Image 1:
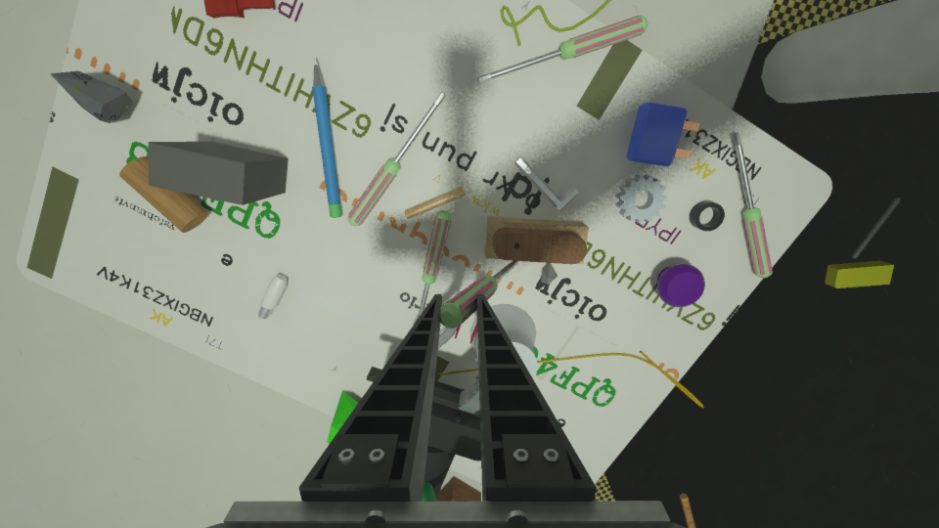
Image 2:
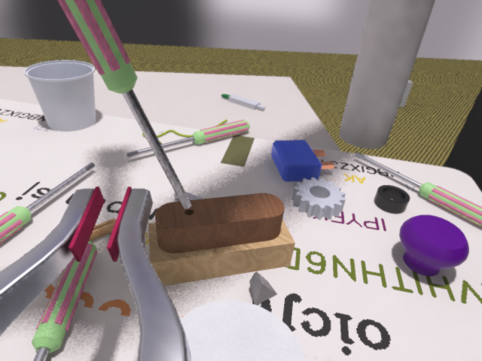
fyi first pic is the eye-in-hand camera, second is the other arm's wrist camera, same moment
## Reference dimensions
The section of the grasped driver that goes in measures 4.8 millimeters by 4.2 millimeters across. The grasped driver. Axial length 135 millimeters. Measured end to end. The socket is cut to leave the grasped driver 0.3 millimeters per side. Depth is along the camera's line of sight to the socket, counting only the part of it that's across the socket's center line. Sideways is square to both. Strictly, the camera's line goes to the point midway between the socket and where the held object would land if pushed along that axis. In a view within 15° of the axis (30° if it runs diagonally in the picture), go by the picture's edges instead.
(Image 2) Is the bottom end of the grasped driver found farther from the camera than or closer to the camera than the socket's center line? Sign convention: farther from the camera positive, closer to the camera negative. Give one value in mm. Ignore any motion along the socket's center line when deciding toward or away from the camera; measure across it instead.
-10.6
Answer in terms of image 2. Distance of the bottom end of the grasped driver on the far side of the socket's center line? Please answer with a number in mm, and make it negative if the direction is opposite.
-10.6
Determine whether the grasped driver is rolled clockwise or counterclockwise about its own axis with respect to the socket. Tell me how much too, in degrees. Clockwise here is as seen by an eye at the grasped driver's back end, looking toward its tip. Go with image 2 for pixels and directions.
Unclear from this view: probably between 12° clockwise and 29° counterclockwise. A closer look or another angle would help.
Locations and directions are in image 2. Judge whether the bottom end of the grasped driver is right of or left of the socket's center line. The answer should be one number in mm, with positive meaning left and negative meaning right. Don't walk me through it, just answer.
0.7
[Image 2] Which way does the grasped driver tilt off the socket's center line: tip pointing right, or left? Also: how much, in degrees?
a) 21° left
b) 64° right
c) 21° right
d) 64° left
c
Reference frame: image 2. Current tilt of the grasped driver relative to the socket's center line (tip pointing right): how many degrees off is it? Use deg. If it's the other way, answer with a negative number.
21
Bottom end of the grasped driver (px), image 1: [515, 262]
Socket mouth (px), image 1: [517, 246]
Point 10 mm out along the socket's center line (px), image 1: [518, 249]
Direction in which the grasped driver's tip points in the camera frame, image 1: [0.35, -0.20, 0.91]
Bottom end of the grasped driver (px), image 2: [187, 206]
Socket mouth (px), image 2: [189, 211]
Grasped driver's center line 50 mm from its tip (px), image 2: [145, 125]
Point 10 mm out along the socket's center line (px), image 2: [188, 197]
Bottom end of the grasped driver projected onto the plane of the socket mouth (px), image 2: [188, 223]
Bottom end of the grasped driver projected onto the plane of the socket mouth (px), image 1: [513, 258]
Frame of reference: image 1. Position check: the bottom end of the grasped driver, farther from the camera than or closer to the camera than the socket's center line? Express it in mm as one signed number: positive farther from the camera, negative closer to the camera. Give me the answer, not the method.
8.5
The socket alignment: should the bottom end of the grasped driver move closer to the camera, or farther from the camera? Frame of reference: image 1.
Closer
